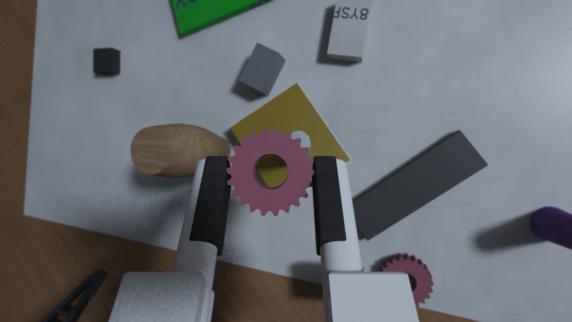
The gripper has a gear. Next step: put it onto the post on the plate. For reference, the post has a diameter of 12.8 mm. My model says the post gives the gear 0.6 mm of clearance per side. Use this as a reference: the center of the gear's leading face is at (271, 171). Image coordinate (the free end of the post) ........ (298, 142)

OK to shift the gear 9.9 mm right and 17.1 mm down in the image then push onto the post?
No. That move goes the wrong way. Swing the gear's rear end 5° left and 4° up in the image, pivoting on its leading end. Shift the gear 9.9 mm right and 17.1 mm up in the image. Then push it straight on.

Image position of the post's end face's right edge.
(310, 142)

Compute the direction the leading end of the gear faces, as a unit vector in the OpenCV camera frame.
[0.00, 0.01, 1.00]

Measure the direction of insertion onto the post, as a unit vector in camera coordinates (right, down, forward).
[0.08, 0.09, 0.99]

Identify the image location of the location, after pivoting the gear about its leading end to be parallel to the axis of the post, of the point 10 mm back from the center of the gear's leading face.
(268, 169)

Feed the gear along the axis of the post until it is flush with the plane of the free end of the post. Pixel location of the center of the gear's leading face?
(280, 174)
